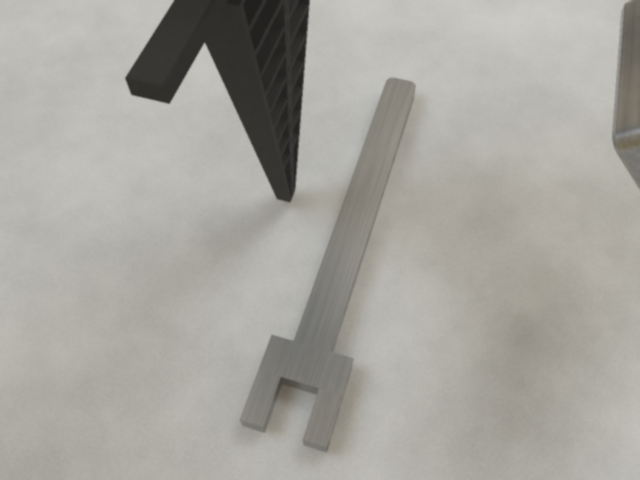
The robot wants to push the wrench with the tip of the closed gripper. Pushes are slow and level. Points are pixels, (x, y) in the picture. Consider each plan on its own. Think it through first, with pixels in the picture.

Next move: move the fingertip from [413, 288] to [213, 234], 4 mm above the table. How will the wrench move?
Center of mass: [346, 249]
Looking along the push, its line passes 9 mm left of the center of mass.
Pushing on the left turns it clockwise.
Answer: It slides, and turns clockwise by about 35° (seen from above).

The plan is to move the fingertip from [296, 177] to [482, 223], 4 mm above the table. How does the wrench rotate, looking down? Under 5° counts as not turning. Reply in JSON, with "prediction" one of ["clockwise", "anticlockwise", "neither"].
Center of mass: [346, 249]
Looking along the push, its line passes 28 mm left of the center of mass.
Pushing on the left turns it clockwise.
Answer: {"prediction": "clockwise"}

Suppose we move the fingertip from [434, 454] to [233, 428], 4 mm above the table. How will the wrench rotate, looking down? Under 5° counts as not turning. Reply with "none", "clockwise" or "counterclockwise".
Center of mass: [346, 249]
Looking along the push, its line passes 75 mm left of the center of mass.
Pushing on the left turns it clockwise.
Answer: clockwise

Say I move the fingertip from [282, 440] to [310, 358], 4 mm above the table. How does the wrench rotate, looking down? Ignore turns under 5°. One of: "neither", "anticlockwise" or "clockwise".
Center of mass: [346, 249]
The line of the push goes through the center of mass.
That leaves almost no lever to turn it.
Answer: neither

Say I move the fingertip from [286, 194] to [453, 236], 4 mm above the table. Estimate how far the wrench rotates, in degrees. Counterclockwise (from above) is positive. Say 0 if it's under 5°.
Center of mass: [346, 249]
Looking along the push, its line passes 18 mm left of the center of mass.
Pushing on the left turns it clockwise.
Answer: -34
